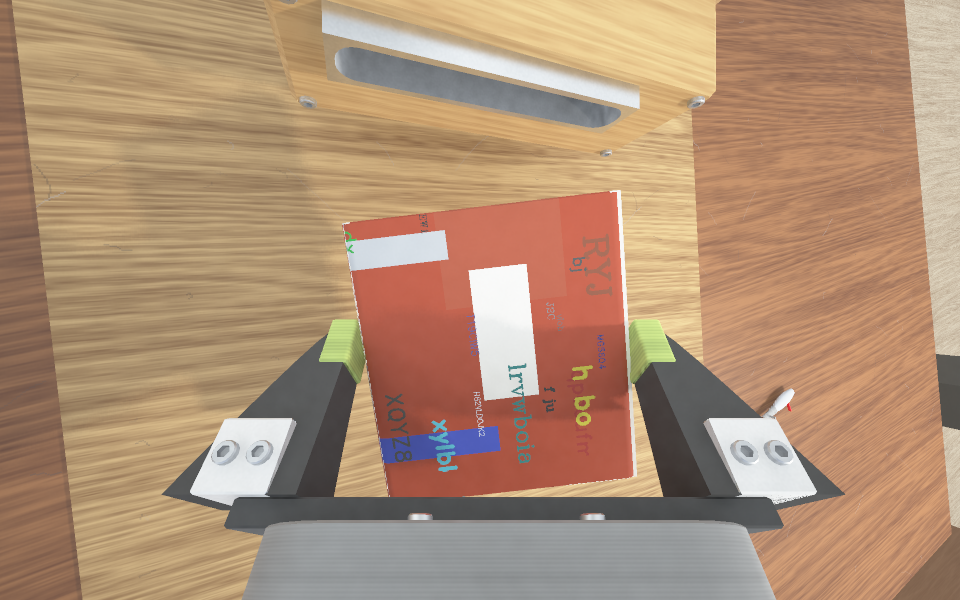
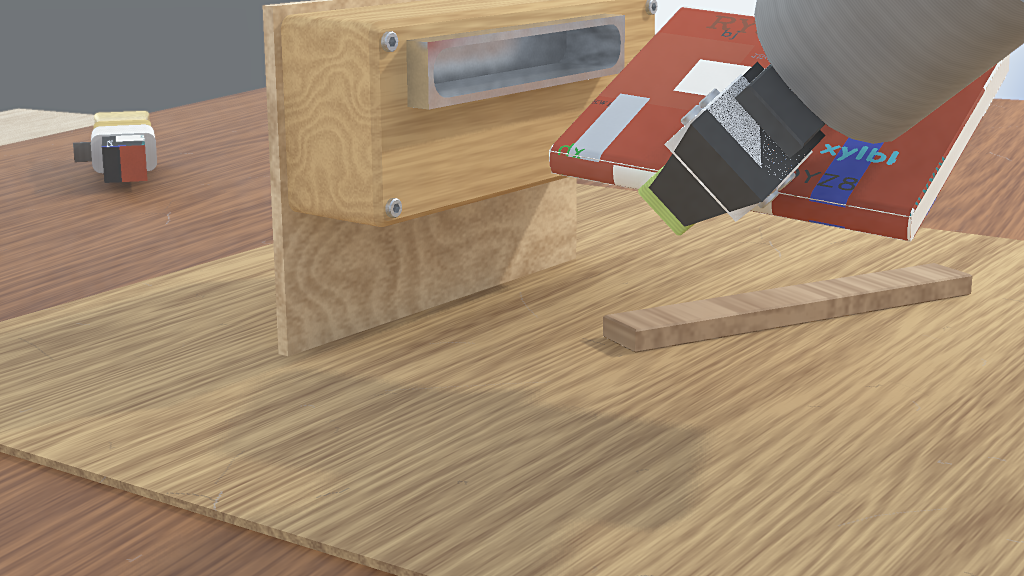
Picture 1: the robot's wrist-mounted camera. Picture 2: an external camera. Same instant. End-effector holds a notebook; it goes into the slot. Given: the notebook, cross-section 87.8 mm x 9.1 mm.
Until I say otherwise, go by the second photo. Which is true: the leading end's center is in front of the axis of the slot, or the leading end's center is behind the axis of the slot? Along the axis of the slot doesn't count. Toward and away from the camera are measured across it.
In front

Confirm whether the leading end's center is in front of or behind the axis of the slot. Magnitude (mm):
In front, 3.9 mm

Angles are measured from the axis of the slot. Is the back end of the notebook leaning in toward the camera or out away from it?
away

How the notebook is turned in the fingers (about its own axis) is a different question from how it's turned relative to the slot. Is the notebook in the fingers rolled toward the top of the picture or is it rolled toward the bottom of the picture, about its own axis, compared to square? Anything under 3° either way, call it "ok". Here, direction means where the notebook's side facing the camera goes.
ok

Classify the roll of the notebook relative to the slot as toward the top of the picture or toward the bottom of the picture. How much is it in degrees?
Down, 21°
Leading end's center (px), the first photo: (479, 208)
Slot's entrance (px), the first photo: (496, 95)
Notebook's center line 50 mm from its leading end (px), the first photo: (496, 358)
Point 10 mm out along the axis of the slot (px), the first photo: (497, 128)
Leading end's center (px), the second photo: (621, 85)
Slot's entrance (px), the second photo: (534, 58)
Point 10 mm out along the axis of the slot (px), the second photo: (561, 61)
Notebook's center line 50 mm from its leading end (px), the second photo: (788, 111)
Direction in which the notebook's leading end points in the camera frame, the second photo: [-0.87, -0.20, 0.46]
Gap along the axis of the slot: 34.1 mm
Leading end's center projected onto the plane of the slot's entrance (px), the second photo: (524, 75)
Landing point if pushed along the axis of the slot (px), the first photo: (477, 100)

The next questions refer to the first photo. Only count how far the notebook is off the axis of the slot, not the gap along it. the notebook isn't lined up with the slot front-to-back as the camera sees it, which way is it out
back, away from the camera

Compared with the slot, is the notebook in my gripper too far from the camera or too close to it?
It's too far from the camera.
